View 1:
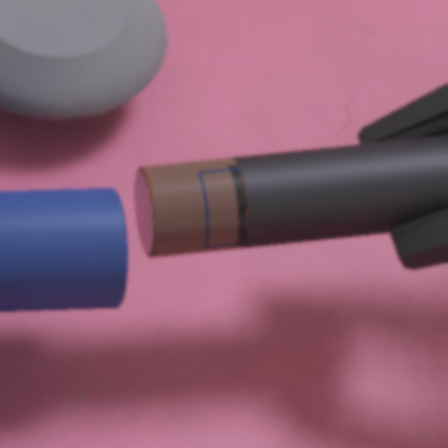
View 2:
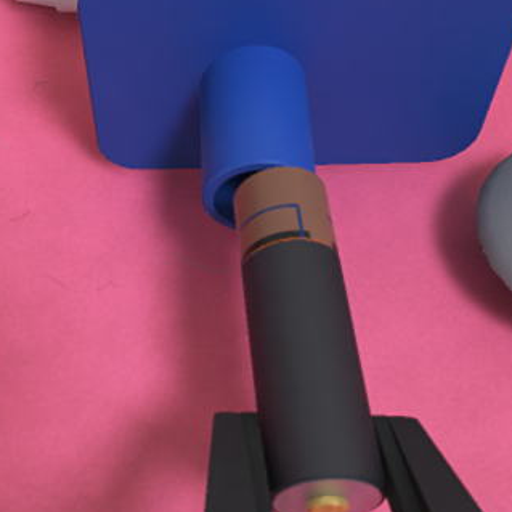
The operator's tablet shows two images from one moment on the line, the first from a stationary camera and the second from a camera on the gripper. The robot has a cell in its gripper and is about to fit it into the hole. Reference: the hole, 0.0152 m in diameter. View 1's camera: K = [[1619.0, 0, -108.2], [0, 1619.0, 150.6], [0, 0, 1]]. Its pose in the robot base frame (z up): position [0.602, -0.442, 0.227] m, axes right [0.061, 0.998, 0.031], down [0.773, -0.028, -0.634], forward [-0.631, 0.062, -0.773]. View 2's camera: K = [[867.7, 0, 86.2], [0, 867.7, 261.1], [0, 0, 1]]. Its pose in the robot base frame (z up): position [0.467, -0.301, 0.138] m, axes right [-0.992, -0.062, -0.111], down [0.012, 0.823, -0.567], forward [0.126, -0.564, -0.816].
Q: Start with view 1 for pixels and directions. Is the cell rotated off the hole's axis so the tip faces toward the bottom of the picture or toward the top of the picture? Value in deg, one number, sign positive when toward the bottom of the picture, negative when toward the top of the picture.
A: 4
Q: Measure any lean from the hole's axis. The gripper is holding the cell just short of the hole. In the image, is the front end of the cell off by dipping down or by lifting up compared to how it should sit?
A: down
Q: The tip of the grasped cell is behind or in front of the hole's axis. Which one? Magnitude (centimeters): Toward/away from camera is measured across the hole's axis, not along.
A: 0.3 cm in front
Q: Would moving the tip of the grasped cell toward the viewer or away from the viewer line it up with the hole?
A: Away
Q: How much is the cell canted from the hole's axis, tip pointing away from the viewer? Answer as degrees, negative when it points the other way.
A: 1
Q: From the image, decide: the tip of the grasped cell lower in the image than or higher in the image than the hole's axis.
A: Higher
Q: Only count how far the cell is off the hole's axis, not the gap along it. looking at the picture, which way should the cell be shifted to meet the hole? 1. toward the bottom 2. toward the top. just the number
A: 1
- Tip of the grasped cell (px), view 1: (143,212)
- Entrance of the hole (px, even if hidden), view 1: (116,247)
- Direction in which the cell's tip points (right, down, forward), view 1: [-0.99, 0.10, -0.05]
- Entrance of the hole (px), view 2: (259,199)
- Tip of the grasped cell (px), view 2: (279,196)
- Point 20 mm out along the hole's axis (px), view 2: (266,302)
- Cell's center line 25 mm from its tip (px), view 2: (300,329)
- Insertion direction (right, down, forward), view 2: [0.06, -0.82, 0.56]
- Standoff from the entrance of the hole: 0.4 cm
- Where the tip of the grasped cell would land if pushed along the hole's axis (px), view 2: (277,177)
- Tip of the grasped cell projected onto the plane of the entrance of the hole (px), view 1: (118,213)
